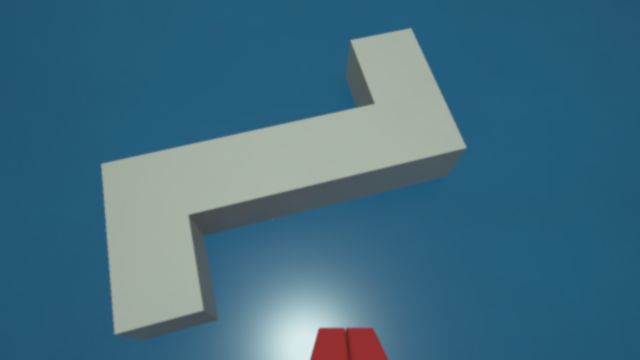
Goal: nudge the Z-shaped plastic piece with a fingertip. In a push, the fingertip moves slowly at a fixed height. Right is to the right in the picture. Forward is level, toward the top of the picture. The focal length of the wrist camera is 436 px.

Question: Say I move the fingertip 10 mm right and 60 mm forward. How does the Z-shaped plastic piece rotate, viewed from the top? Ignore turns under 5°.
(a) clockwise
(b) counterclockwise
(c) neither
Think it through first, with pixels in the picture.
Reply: The push goes from (344, 339) to (372, 146).
In the picture, it goes mostly up.
The center of mass is at (289, 170). Projected to the push's height, it's at (289, 175).
The push's line passes right of the center of mass.
Pushing up, right of the center of mass, turns it counterclockwise.
Answer: b
